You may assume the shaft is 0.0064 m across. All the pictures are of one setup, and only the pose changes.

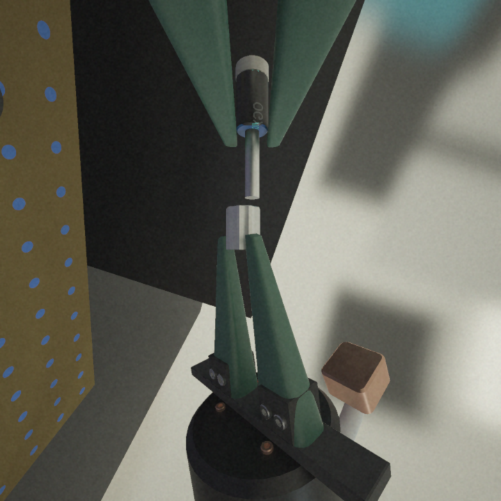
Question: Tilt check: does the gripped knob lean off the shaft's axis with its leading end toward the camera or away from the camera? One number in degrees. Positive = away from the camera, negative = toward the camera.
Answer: 0

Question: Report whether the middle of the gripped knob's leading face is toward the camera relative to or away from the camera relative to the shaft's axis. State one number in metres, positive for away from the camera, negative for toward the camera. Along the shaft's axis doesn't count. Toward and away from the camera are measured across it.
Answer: 0.001

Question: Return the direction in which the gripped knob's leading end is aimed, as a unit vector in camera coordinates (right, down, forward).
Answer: [0.00, -1.00, 0.00]

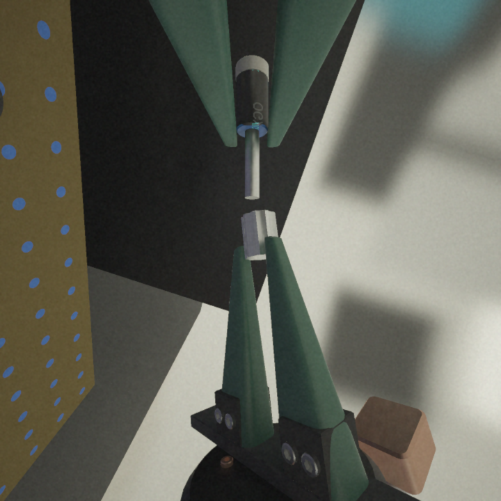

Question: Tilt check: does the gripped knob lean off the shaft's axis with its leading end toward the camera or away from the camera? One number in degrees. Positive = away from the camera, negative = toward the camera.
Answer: 10

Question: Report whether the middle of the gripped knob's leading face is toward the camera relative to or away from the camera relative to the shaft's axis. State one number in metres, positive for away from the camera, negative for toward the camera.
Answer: -0.001

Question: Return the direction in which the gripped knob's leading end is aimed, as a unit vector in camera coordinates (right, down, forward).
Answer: [-0.10, -0.98, 0.17]

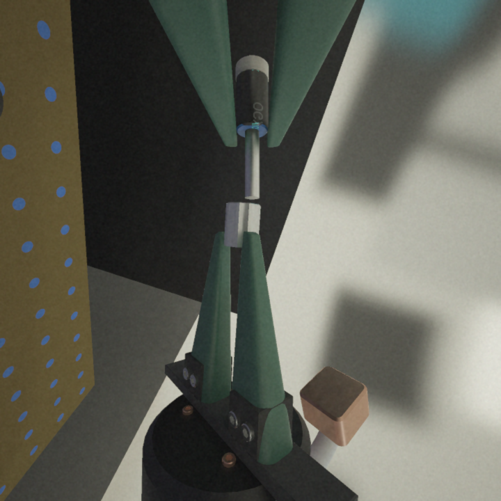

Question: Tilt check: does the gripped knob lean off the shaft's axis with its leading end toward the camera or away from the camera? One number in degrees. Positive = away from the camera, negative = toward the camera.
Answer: -5

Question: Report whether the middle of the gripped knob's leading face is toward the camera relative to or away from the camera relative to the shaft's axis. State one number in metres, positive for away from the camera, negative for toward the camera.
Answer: -0.002

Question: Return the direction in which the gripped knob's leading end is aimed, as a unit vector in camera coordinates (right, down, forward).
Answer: [0.06, -0.99, -0.08]

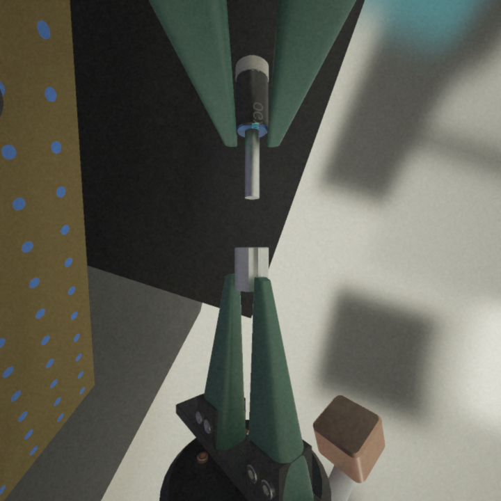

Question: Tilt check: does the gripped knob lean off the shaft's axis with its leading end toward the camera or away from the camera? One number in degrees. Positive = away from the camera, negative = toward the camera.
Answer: 0

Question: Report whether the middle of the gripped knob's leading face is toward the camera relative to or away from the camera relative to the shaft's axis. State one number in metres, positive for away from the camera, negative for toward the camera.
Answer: 0.000

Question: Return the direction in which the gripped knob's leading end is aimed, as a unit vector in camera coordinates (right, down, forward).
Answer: [0.00, -1.00, 0.00]

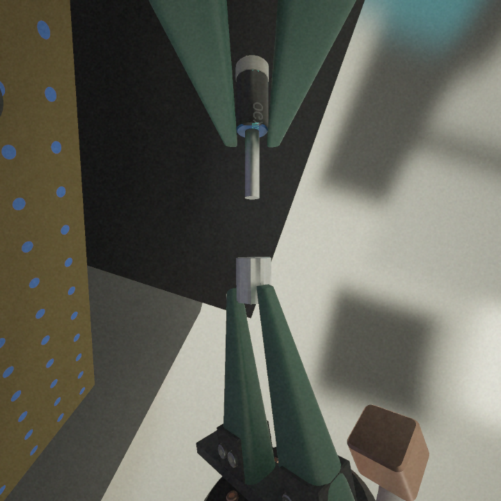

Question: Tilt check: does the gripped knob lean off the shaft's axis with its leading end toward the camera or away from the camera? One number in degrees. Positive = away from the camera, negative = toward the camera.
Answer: 0

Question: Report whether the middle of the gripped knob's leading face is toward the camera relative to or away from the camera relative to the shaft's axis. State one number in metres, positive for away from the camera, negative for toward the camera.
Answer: -0.004

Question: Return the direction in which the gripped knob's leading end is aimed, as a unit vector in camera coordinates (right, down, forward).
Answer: [-0.01, -1.00, 0.01]

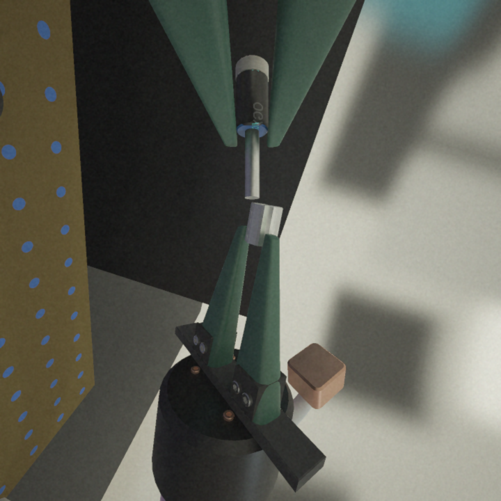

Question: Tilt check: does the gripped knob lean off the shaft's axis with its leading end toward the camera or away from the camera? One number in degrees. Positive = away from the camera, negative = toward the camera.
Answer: -12

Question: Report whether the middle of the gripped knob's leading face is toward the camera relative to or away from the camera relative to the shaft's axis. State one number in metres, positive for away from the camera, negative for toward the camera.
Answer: 0.006

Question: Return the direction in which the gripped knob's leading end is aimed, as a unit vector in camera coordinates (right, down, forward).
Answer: [0.18, -0.96, -0.21]
